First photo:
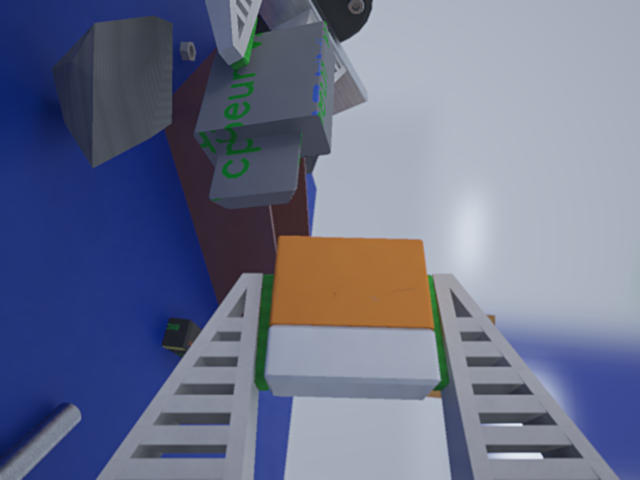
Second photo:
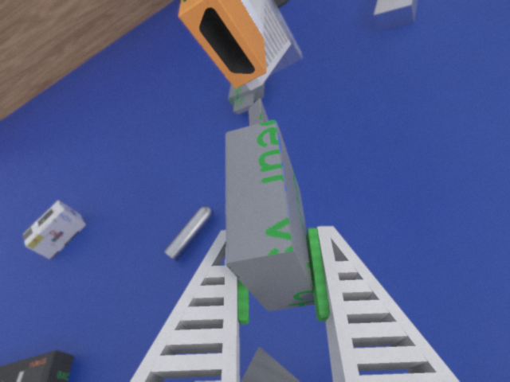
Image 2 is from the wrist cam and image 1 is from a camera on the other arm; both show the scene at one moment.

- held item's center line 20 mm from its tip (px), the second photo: (268, 182)

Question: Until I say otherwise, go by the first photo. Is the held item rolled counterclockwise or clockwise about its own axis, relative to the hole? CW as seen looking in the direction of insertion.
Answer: clockwise
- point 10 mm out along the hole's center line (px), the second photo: (225, 71)
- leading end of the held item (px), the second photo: (262, 124)
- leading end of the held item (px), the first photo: (254, 200)

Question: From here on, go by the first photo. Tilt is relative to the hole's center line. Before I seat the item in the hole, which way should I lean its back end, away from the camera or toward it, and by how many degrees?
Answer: Away from the camera, by 2 degrees.

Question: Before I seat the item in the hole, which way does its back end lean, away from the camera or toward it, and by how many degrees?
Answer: Toward the camera, by 2 degrees.
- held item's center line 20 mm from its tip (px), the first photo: (266, 126)
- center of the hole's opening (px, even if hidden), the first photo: (348, 252)
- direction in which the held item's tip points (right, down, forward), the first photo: [-0.05, 0.86, -0.51]
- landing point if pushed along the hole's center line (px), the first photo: (247, 250)

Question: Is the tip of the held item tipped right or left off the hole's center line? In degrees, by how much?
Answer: 1 degree left

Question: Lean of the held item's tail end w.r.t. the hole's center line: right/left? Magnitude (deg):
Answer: 1 degree right
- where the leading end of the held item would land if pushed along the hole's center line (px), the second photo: (260, 96)
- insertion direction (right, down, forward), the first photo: [-0.03, 0.84, -0.54]
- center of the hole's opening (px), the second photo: (225, 46)

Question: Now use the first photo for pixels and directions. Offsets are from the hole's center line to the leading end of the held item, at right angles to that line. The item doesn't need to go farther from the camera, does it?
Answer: No, it doesn't.
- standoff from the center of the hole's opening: 11.4 mm
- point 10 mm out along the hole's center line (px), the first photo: (348, 207)

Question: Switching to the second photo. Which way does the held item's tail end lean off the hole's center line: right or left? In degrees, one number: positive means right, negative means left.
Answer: +1

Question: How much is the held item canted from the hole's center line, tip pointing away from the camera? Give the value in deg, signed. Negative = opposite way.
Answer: +2

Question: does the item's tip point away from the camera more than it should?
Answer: yes
